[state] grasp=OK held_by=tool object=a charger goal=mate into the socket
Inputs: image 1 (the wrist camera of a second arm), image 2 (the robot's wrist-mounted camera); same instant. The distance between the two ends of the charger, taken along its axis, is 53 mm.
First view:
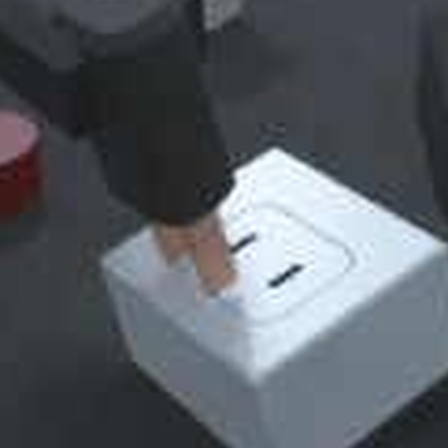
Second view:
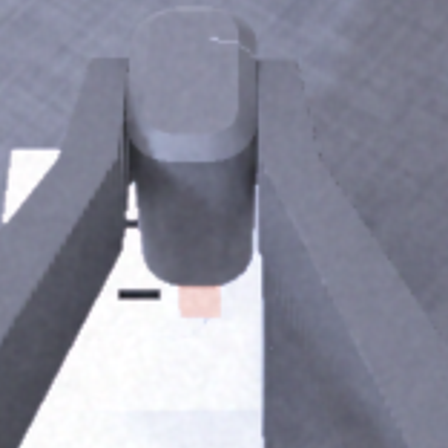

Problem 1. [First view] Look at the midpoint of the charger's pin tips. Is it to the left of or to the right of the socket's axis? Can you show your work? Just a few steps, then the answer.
Tip at (201, 272), socket at (262, 260)
Gap along the axis ≈ 1.4 mm
Pushed straight in, it lands at (203, 278)
Its miss has a component of 62.0 px to the left
Scale that way ≈ 5.86 px/mm
Offset = 62.0 / 5.86 = 10.6 mm
Answer: Left

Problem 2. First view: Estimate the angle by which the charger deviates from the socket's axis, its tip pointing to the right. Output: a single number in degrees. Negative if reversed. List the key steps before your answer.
Tip at (201, 272)
50 mm back along its center line: (116, 21)
If it were straight, that would be at (128, 17)
The difference has a component of 13.2 px to the left
At about 6.62 px/mm, that's 13.2 / 6.62 = 2.0 mm
Its back end leans asin(2.0 / 50) = 2° that way, so its tip points to the right
Answer: 2

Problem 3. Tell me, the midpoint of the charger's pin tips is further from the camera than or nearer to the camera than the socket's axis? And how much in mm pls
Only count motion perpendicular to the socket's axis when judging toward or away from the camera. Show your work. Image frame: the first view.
The first view: tip at (201, 272), socket at (262, 260)
The second view: tip at (200, 277), socket at (141, 258)
Let g be the gap along the axis, d the offset away from the first view's camera, and s the offset to the right in the first view
s ≈ -10.6 mm
In the first view it looks 0.6 mm out along the axis: 0.78 g + 0.62 d + 0.02 s = 0.6
In the second view it looks -4.7 mm out along the axis: 0.51 g - 0.67 d + 0.54 s = -4.7
Solving: g = 1.4 mm, d = -0.5 mm
Answer: Nearer, 0.5 mm
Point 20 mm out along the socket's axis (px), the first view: (238, 165)
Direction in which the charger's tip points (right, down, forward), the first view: [0.26, 0.83, 0.49]
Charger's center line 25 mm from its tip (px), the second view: (197, 192)
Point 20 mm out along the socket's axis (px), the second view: (128, 189)
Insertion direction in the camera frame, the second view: [0.04, 0.59, 0.80]
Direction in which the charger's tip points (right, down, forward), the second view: [0.00, 0.58, 0.81]
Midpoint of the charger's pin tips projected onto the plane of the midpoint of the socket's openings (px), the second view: (201, 282)
